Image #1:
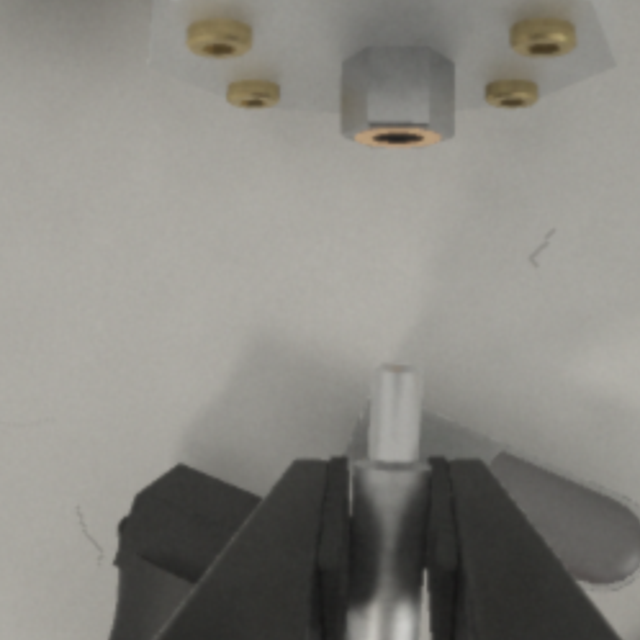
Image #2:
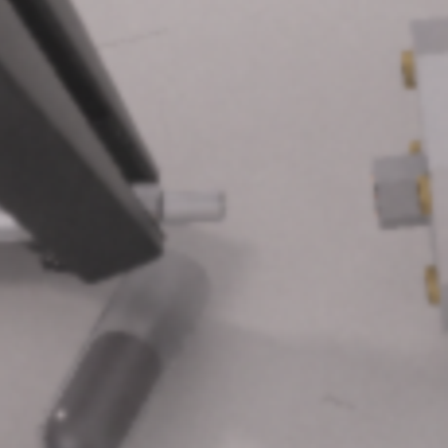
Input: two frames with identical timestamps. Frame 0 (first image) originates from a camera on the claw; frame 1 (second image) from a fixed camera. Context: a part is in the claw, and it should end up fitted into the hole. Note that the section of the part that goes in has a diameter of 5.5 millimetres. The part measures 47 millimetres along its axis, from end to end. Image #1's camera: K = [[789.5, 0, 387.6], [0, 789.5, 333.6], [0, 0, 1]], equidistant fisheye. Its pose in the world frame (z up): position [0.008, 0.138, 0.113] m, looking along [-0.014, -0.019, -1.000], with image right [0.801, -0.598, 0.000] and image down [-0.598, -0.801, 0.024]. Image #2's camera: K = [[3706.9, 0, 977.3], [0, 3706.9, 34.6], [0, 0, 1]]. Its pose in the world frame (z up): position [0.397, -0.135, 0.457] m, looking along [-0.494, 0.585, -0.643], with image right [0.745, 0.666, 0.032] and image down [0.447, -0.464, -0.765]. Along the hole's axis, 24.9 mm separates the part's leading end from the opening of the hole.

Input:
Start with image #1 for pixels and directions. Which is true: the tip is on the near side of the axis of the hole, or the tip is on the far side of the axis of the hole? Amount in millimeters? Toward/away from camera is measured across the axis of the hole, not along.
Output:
1.4 mm to the near side
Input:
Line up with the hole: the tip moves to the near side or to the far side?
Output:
far side
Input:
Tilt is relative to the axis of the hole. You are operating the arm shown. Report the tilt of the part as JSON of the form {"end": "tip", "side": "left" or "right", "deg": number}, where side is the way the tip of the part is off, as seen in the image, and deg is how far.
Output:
{"end": "tip", "side": "right", "deg": 3.4}
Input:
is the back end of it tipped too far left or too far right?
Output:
left
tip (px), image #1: [398, 364]
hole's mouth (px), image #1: [398, 138]
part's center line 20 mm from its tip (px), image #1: [387, 544]
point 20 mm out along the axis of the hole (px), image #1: [398, 318]
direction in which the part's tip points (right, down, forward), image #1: [0.06, -1.00, 0.01]
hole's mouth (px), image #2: [374, 194]
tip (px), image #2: [225, 204]
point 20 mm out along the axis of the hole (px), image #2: [255, 207]
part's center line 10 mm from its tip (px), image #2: [165, 207]
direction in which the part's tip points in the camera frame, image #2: [0.99, -0.04, 0.15]
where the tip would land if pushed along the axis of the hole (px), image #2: [374, 188]
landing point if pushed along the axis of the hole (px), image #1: [398, 135]
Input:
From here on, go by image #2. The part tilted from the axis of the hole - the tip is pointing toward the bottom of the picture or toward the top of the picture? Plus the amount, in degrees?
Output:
3.5° down
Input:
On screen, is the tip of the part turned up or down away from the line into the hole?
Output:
down
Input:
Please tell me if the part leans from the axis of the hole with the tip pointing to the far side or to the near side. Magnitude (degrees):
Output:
1.4° to the near side
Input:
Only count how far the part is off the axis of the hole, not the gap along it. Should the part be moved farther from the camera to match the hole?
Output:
Yes
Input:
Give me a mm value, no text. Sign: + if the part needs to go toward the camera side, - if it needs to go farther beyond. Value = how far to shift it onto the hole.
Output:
-1.0
